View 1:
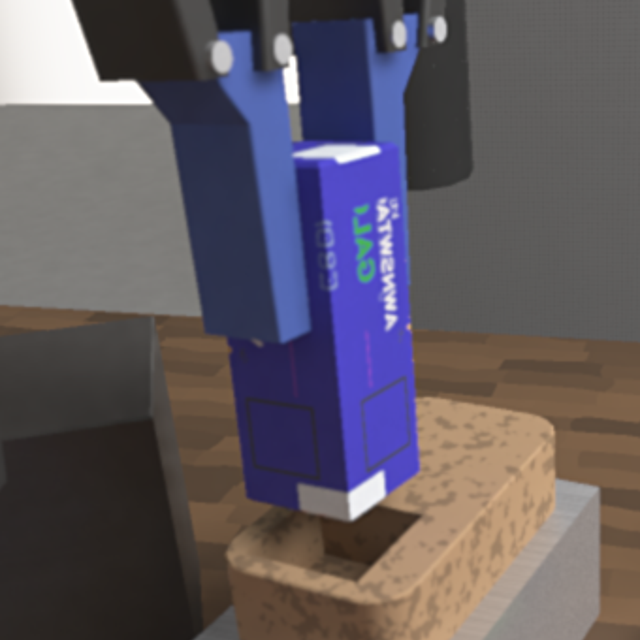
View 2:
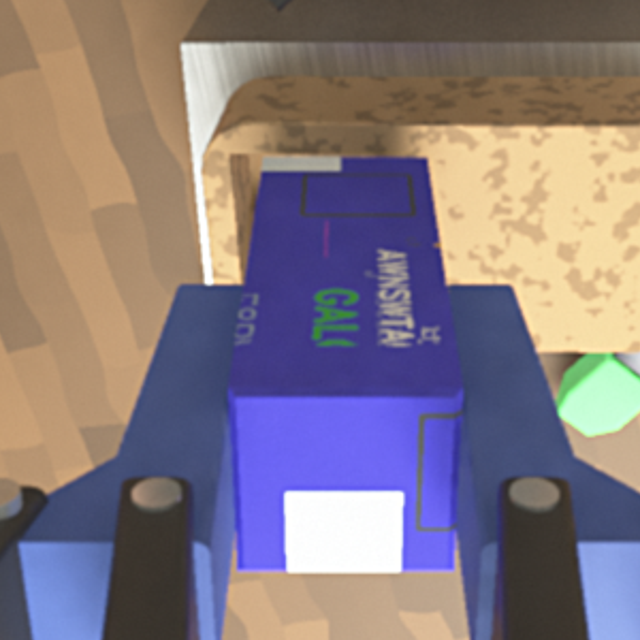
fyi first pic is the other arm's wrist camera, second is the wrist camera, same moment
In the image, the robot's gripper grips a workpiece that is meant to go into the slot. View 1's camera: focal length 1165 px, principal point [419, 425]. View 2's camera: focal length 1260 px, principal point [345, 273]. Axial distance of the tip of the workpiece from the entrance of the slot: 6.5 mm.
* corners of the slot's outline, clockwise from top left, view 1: [243, 553], [316, 490], [423, 514], [356, 582]
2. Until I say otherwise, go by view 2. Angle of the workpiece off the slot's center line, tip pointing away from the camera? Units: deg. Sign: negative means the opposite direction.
3.9
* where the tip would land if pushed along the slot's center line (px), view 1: [338, 515]
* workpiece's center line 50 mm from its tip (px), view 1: [311, 243]
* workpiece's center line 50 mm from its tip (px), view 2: [345, 402]
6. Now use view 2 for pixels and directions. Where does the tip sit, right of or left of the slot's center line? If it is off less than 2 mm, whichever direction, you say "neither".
right
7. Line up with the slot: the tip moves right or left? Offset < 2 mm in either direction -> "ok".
left
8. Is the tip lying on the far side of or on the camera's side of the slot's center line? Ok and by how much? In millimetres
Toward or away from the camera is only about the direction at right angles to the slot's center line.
camera's side, 5 mm
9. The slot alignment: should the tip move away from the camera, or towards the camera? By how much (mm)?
away, 5 mm
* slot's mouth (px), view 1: [335, 533]
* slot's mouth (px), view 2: [313, 226]
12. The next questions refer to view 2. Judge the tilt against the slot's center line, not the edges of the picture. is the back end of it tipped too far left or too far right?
right
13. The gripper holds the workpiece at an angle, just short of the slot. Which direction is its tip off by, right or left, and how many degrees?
Left, 4.8 degrees
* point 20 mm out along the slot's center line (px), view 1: [324, 445]
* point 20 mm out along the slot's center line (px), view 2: [297, 288]
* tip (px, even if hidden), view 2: [345, 228]
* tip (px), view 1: [334, 488]
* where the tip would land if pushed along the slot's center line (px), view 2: [349, 209]
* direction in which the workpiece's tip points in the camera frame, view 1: [0.06, 0.93, 0.35]
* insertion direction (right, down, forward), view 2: [0.10, -0.50, 0.86]
